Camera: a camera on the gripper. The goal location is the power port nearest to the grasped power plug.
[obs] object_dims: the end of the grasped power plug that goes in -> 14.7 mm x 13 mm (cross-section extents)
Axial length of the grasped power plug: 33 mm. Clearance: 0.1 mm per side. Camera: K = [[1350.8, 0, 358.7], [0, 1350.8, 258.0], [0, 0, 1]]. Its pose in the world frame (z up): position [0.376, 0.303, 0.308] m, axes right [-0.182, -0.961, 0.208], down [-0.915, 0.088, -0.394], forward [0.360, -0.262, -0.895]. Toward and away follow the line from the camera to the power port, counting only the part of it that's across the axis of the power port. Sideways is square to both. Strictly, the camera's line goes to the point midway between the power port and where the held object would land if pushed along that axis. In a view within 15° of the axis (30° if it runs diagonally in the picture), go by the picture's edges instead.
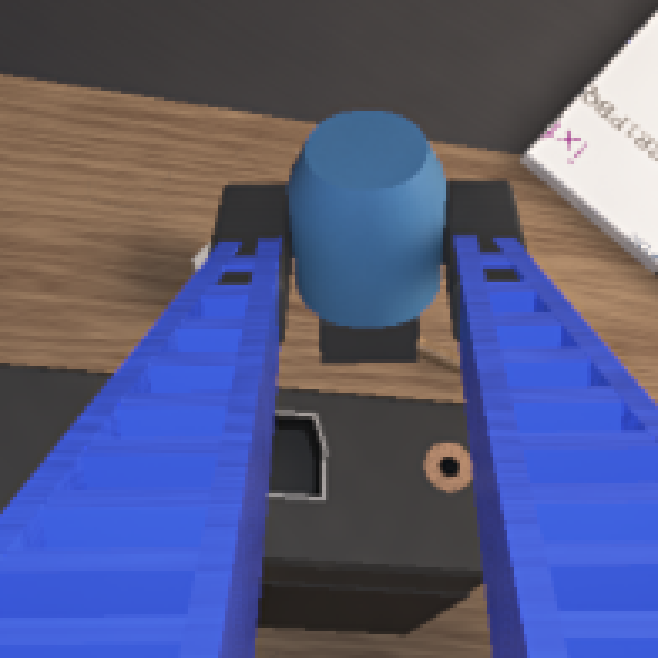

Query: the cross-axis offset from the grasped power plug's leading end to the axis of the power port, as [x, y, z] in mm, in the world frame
[0.0, 0.0, 0.0]
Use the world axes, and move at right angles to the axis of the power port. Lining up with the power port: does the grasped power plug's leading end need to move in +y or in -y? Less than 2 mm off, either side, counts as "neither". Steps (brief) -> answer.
Move right ≈ 0.1 mm, along [-0.64, -0.77, 0.00]
Move away from the camera ≈ 0.0 mm, along [0.77, -0.64, 0.00]
y: 0.1 × -0.77 + 0.0 × -0.64 = -0.1 mm
Answer: neither
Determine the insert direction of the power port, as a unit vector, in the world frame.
[0.00, 0.00, -1.00]
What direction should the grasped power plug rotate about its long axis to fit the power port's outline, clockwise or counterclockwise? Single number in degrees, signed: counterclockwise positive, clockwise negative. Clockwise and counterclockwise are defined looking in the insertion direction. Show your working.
Across its tip, its midline runs from (321, 320) to (416, 319)
Matched to the power port, that would run from (321, 320) to (416, 319)
So it's rolled about 0°
Answer: 0
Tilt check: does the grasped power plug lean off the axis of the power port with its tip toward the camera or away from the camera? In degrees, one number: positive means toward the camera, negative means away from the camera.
8
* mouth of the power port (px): (287, 454)
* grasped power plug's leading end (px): (368, 320)
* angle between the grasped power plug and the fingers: 67°
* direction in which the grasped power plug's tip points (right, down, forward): [0.01, 0.64, 0.77]
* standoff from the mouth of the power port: 69.3 mm
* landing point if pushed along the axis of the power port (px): (287, 454)
